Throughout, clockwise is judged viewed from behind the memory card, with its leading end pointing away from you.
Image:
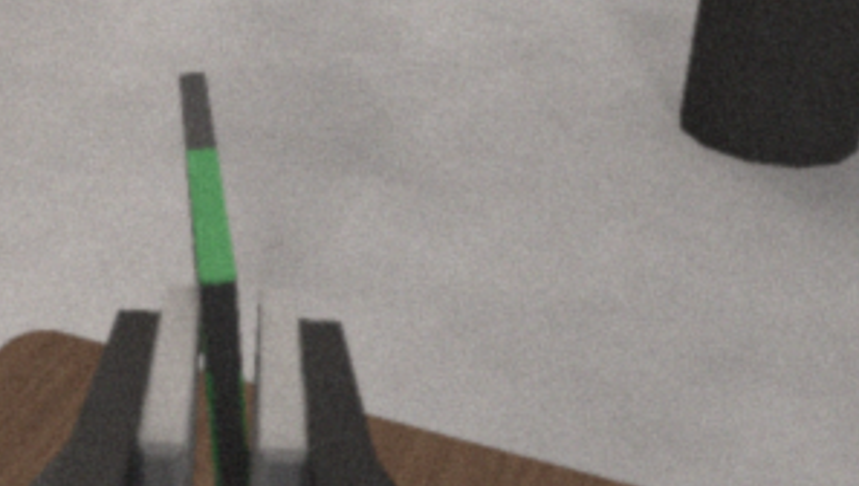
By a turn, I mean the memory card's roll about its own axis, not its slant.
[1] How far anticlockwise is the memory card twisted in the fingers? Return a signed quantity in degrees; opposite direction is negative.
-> 6
